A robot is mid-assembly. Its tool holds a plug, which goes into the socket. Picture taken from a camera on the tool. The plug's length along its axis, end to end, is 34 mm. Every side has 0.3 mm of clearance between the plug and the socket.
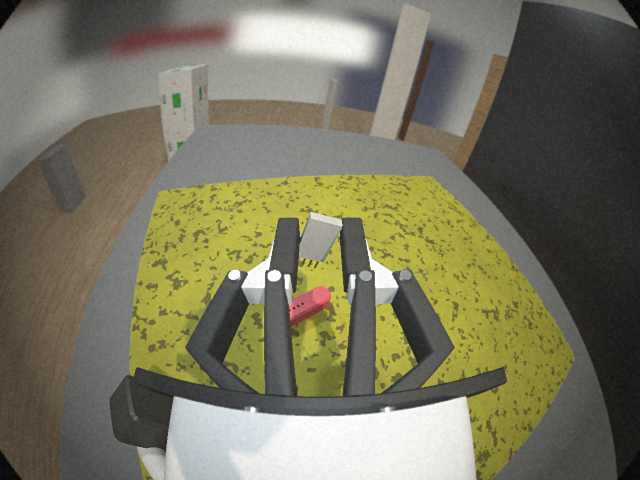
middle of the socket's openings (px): [296, 307]
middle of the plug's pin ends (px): [305, 265]
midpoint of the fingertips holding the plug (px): [319, 228]
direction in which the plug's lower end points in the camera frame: [-0.32, 0.68, 0.66]
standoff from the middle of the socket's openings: 44 mm
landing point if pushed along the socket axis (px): [298, 305]
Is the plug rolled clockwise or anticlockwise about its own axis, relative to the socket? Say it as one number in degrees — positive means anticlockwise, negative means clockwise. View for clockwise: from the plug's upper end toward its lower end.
-36
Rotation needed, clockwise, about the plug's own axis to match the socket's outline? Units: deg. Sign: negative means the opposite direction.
-36
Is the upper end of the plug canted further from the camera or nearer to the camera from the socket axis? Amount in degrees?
further, 1 degree
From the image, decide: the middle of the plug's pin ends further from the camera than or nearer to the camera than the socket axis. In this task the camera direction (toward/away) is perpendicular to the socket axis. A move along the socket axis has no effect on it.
further
